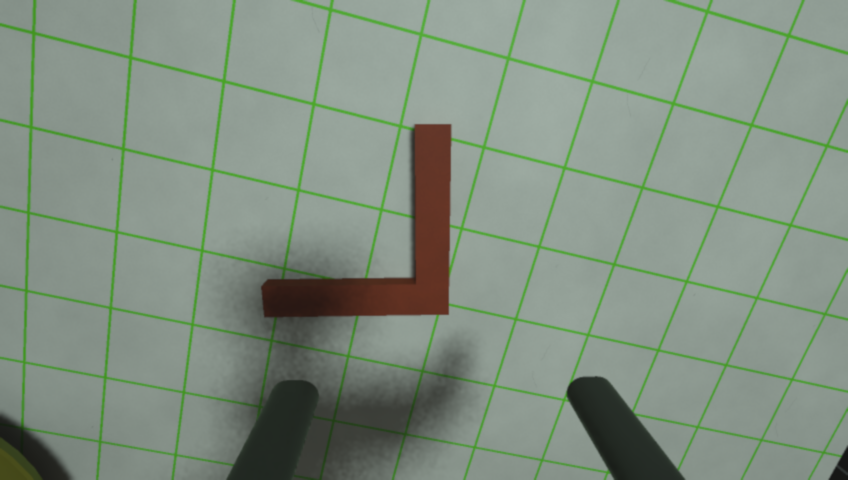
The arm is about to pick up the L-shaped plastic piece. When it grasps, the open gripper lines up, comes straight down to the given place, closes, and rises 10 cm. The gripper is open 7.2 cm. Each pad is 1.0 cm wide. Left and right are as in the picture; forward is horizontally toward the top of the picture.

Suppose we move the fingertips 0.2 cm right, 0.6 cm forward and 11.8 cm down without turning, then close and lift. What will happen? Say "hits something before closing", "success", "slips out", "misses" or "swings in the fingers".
success

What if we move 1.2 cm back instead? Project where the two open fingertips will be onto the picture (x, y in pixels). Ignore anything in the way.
(322, 428) and (561, 425)
